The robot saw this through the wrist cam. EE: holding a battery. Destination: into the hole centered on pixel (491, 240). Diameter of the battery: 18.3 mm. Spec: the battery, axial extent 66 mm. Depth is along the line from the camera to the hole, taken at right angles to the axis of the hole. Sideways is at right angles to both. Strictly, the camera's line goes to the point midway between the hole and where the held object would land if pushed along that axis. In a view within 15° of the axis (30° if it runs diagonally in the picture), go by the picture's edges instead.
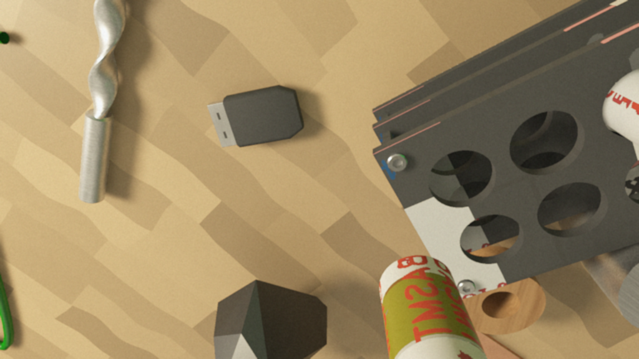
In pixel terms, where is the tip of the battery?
(416, 285)
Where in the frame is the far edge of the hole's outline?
(497, 263)
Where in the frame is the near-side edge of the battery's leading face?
(405, 256)
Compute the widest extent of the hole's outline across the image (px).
65 px
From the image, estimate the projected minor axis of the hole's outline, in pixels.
49 px
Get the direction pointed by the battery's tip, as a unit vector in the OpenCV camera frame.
[0.05, -0.39, 0.92]
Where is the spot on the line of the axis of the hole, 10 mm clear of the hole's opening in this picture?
(499, 259)
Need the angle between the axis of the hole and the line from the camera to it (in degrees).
39°
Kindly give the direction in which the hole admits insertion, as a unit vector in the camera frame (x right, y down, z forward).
[0.11, -0.46, 0.88]
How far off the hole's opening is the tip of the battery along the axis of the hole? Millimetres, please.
33.6 mm
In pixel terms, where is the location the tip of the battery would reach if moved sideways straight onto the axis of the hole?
(526, 318)
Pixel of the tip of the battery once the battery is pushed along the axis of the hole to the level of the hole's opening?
(405, 213)
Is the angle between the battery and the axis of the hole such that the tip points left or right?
left
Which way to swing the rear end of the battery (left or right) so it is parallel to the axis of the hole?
left
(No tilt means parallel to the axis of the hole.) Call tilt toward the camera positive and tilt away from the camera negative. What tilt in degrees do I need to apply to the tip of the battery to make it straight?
+3°
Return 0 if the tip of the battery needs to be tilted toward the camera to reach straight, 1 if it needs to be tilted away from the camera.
0
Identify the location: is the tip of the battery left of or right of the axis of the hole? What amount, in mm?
left, 23.2 mm
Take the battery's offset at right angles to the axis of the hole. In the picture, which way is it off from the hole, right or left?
left
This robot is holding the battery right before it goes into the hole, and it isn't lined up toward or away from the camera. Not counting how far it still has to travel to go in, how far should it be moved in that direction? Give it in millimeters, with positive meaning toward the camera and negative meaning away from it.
-18.2 mm
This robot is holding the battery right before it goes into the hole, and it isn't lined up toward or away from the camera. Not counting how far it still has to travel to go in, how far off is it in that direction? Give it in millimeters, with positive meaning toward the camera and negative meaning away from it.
+18.2 mm
